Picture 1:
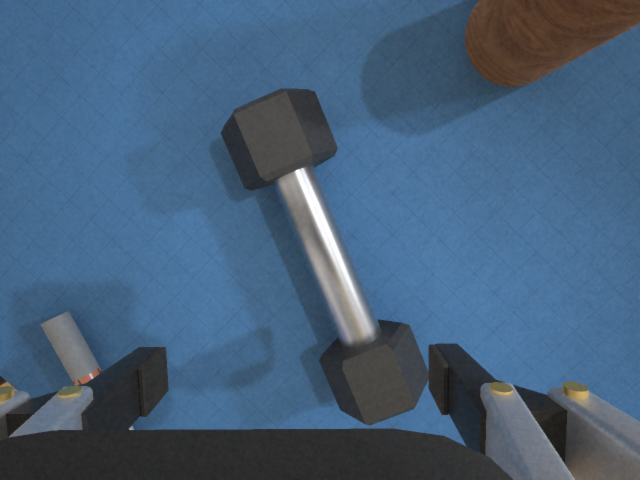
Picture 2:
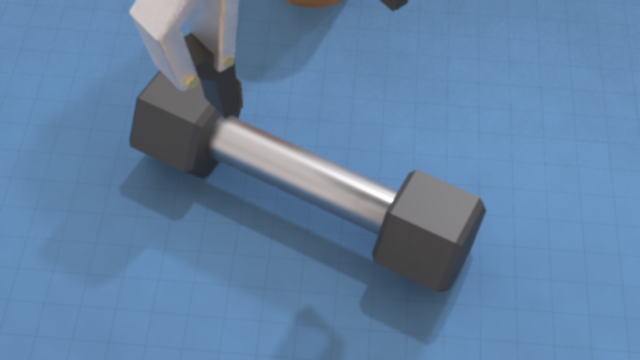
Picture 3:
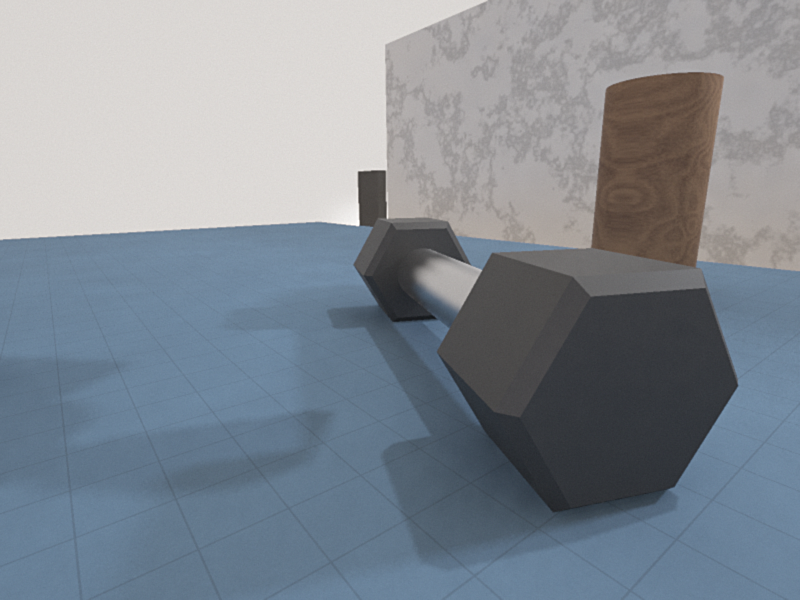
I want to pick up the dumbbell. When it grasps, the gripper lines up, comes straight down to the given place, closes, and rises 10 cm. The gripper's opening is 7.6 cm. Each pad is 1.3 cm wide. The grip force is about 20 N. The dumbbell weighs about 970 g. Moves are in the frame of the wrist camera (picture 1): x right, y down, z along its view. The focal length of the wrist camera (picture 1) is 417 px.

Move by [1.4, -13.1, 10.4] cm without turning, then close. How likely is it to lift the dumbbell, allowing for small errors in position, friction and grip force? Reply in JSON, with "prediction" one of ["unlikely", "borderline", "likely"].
{"prediction": "unlikely"}

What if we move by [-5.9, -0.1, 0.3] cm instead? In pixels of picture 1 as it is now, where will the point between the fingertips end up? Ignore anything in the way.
[99, 359]

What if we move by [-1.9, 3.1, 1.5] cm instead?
[241, 449]

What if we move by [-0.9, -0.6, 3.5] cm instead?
[277, 322]
